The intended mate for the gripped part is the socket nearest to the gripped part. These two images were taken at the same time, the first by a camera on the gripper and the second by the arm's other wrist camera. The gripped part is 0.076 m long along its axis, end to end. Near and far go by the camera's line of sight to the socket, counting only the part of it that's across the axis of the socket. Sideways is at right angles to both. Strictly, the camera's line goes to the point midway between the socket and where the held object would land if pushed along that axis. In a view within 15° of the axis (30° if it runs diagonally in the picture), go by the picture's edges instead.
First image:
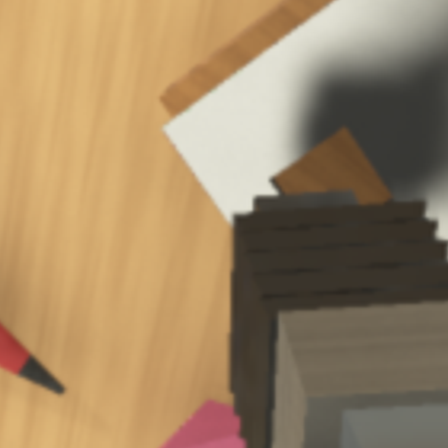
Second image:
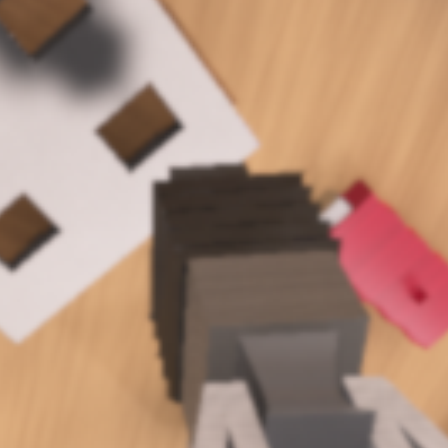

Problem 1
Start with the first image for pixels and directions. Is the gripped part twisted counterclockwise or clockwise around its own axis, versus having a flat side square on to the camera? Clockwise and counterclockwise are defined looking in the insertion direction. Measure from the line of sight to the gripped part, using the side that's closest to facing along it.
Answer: Clockwise
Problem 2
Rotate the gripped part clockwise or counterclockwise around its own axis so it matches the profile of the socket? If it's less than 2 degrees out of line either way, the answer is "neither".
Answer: Counterclockwise
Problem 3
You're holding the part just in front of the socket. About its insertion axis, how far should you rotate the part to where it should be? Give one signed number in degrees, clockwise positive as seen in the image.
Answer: -36°
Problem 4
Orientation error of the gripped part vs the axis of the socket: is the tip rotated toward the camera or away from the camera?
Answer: Toward
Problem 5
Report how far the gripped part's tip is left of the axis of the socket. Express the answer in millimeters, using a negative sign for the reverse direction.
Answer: 2
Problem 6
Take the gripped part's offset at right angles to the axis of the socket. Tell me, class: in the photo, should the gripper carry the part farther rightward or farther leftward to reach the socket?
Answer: It should carry it farther rightward.
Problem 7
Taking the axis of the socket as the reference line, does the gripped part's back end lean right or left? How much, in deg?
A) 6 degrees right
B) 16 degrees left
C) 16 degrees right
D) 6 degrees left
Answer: C
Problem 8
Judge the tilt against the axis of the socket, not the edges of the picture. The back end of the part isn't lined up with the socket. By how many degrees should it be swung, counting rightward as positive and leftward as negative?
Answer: -16°
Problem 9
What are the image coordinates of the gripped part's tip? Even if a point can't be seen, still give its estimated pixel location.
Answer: (299, 236)
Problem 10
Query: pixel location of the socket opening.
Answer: (331, 190)
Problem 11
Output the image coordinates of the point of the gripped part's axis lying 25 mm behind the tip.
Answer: (333, 326)
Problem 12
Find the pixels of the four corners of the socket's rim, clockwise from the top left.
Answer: (267, 179), (345, 126), (395, 201), (317, 250)
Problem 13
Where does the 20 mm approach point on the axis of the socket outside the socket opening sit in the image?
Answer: (319, 230)
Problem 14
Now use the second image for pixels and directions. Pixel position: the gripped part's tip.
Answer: (204, 198)
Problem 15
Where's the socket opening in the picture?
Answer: (139, 129)
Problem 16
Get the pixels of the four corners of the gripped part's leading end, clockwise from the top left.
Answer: (169, 167), (242, 162), (237, 228), (167, 233)
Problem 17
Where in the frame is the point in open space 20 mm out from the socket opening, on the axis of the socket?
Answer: (182, 184)
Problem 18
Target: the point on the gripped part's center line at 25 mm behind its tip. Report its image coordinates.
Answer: (230, 269)
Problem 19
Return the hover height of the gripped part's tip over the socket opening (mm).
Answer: 24 mm
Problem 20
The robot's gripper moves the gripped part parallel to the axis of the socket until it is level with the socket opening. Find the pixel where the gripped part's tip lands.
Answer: (151, 129)
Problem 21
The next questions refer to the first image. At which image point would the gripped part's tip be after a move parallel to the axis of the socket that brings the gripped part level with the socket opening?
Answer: (315, 186)
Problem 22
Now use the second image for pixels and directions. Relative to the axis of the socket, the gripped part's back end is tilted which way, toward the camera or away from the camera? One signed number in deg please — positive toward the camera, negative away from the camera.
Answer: 15
